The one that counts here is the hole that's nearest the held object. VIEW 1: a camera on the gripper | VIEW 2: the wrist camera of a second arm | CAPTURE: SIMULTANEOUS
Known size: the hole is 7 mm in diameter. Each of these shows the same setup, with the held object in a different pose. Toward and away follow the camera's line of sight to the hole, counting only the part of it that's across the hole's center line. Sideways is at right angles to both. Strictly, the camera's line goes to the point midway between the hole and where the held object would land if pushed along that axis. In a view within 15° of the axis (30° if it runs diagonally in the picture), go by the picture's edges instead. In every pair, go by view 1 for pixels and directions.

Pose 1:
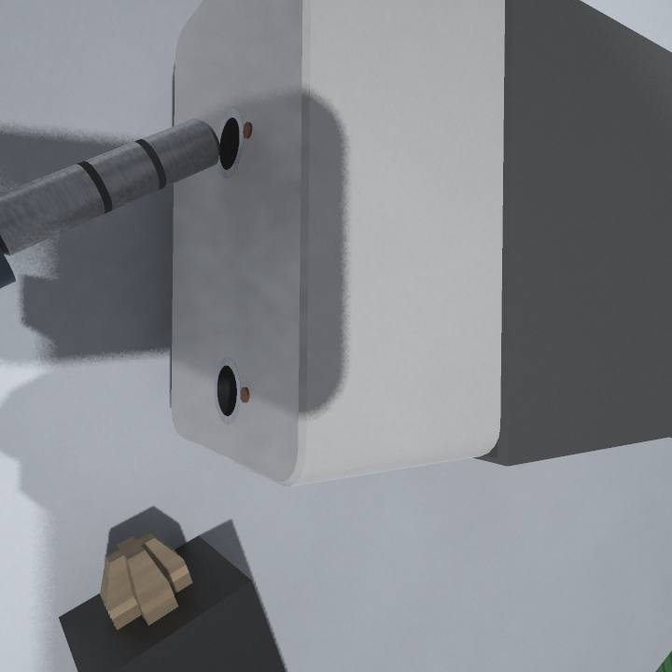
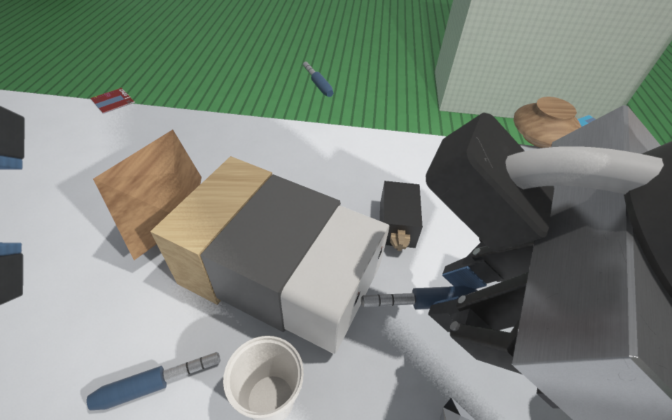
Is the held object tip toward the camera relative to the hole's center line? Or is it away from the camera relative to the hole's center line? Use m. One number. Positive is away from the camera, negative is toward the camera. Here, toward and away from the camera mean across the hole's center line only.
0.0000
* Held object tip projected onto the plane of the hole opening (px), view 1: (229, 143)
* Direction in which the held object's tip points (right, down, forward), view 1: [0.73, -0.51, 0.46]
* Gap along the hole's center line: 0.0027 m

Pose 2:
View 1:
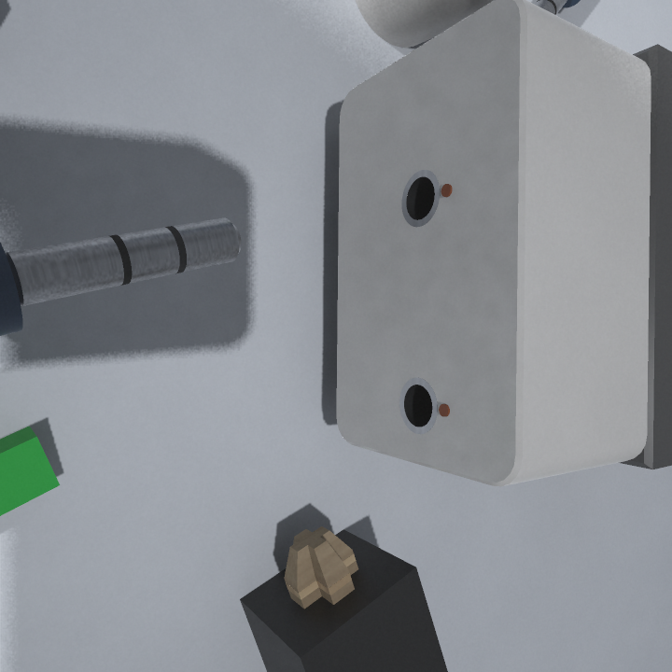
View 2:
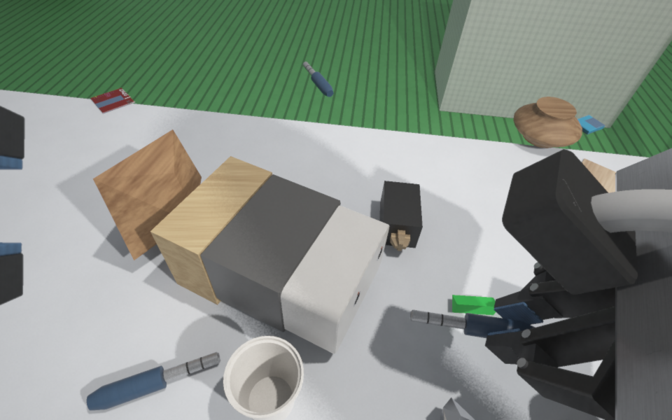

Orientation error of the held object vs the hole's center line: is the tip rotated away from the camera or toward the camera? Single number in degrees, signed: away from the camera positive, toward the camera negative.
8

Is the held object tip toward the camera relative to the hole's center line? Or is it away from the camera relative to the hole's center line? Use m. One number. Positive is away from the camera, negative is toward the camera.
0.0050
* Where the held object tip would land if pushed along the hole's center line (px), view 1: (391, 256)
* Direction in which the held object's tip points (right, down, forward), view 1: [0.76, -0.26, 0.59]
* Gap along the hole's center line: 0.0296 m

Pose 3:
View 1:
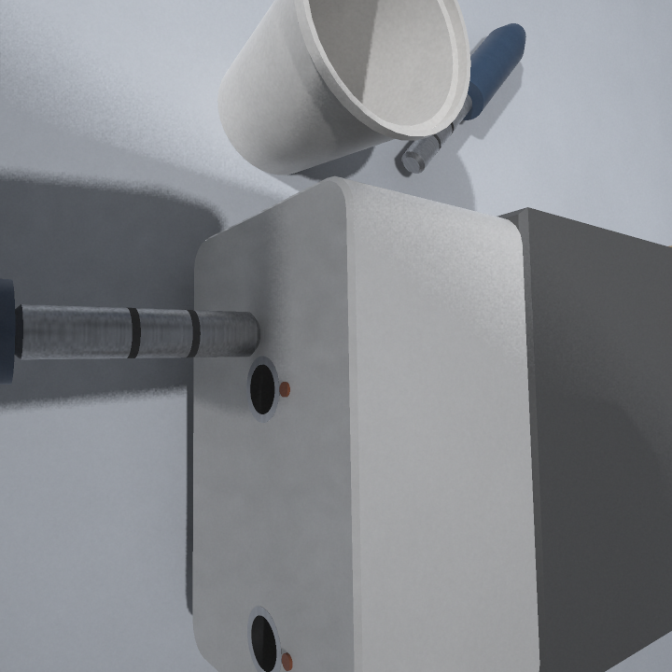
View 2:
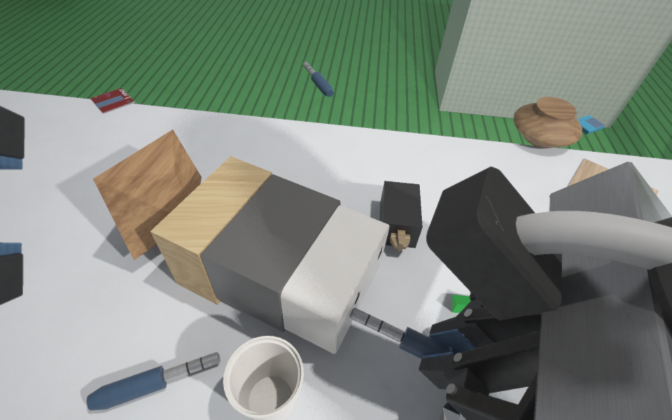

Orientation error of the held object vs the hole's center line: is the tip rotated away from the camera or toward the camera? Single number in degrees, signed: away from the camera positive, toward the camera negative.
-3

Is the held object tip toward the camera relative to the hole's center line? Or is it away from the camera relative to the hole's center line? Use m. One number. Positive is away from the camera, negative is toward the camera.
0.0022
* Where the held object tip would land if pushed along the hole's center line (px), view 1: (255, 334)
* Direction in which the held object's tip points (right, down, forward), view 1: [0.84, 0.01, 0.55]
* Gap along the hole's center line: 0.0003 m

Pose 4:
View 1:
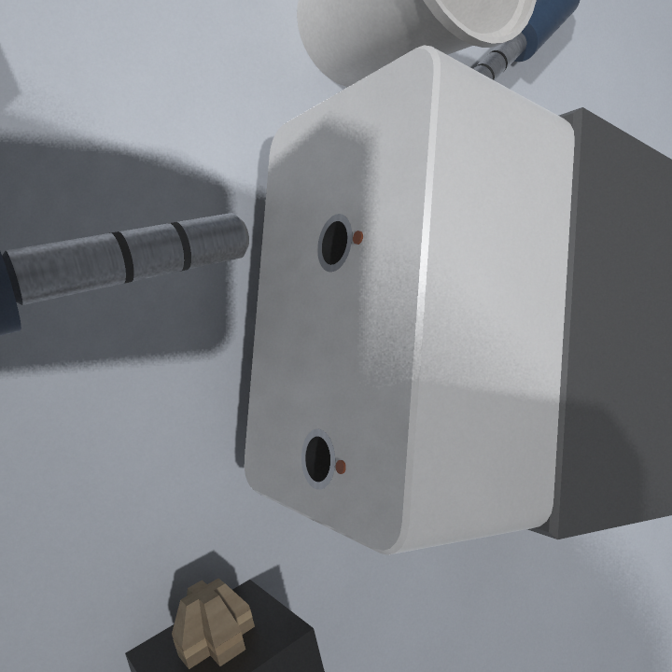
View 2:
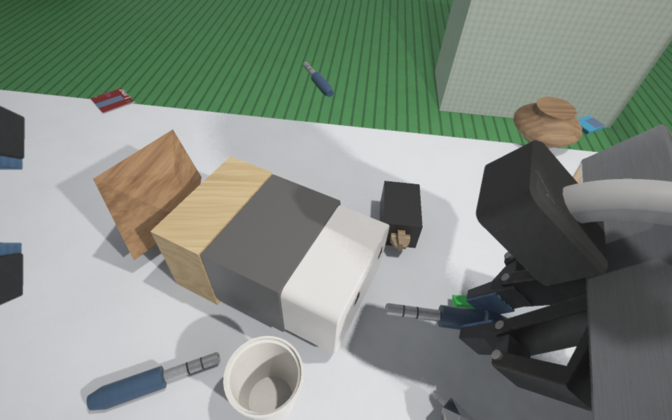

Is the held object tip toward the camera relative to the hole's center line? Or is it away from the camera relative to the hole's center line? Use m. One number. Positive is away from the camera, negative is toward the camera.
-0.0005
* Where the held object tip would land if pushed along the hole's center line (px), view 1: (333, 254)
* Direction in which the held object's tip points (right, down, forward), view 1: [0.80, -0.27, 0.54]
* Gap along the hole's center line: 0.0161 m

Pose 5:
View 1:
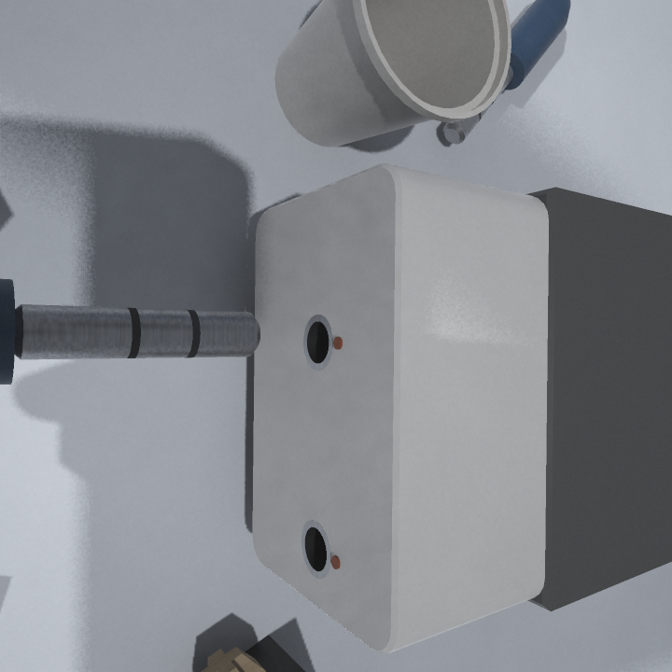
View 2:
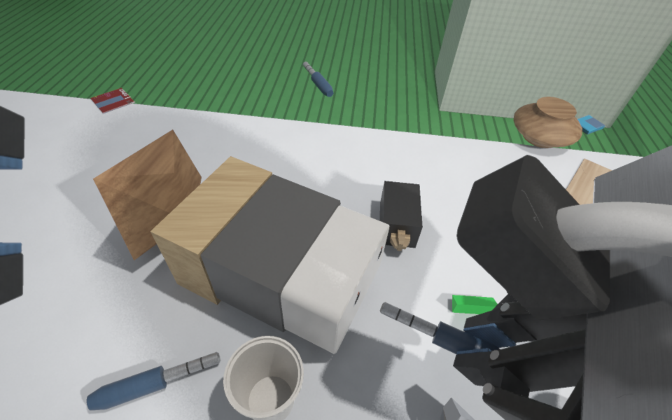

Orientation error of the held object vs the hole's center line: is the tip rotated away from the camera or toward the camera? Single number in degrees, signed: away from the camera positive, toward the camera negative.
0

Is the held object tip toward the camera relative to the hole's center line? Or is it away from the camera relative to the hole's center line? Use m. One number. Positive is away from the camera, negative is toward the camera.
-0.0056
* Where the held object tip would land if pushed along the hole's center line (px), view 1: (336, 335)
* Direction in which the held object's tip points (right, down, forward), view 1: [0.84, 0.01, 0.55]
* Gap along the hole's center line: 0.0141 m
